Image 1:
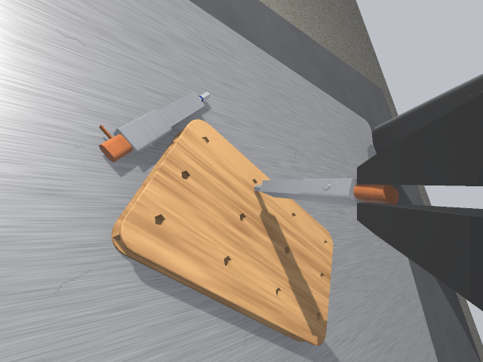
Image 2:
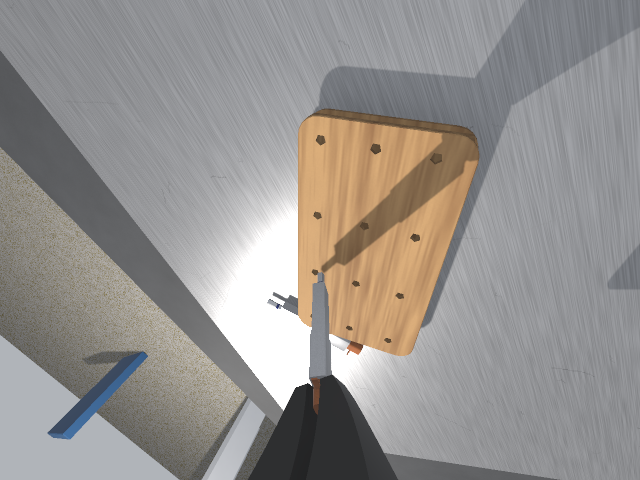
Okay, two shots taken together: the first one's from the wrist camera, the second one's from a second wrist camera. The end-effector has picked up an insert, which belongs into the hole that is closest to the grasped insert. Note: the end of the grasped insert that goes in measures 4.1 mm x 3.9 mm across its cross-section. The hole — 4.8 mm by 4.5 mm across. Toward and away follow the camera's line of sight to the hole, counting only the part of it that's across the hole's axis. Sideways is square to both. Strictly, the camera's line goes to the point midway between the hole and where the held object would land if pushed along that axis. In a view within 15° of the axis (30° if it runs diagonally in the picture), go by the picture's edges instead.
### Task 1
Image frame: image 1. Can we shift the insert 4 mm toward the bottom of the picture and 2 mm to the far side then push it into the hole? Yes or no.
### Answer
No. That move goes the wrong way. Tilt the insert's tail end 12.2° toward the top of the picture and 16.5° to the far side, pivoting on its leading end. Twist it 15.5° clockwise, as seen from its tail end. Shift the insert 4 mm toward the top of the picture and 2 mm to the far side. Then guide it straight in.
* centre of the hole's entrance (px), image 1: (254, 182)
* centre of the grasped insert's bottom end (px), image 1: (256, 188)
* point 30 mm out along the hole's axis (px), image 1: (295, 166)
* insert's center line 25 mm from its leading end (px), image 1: (284, 189)
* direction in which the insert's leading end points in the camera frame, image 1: [-0.50, 0.00, 0.87]
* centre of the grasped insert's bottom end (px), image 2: (320, 274)
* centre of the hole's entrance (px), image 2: (315, 272)
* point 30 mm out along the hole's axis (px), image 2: (293, 308)
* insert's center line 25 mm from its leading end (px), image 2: (320, 307)
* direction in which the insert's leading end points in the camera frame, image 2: [0.00, -0.59, 0.81]
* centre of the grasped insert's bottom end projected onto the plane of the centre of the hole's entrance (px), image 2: (321, 272)
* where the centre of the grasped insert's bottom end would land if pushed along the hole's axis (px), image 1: (254, 189)
